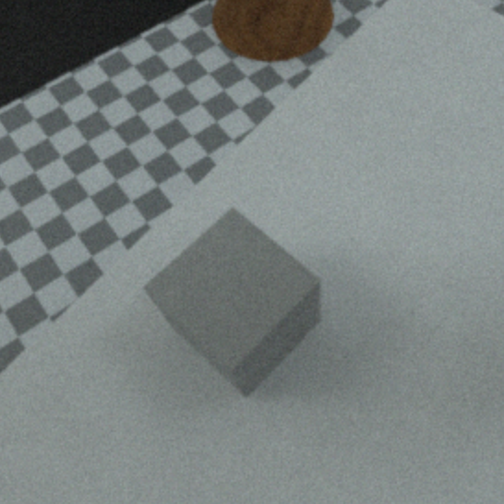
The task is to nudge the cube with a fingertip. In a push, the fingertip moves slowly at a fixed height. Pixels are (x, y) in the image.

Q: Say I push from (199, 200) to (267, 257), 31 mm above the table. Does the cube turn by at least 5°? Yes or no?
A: Yes
